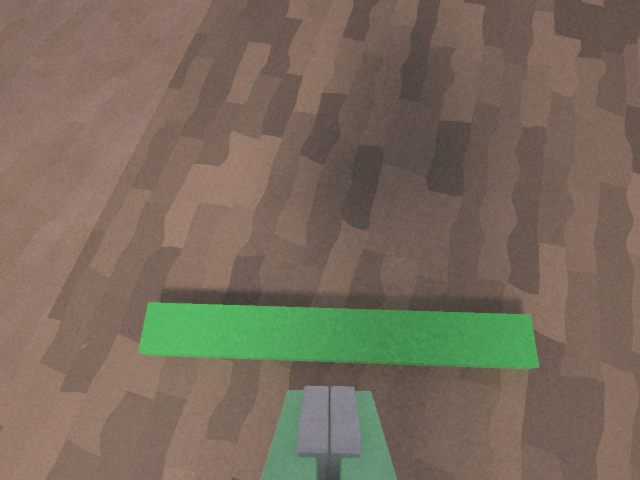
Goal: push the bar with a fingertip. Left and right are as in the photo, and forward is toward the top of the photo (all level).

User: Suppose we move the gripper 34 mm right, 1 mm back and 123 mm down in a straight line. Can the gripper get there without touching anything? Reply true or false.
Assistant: true
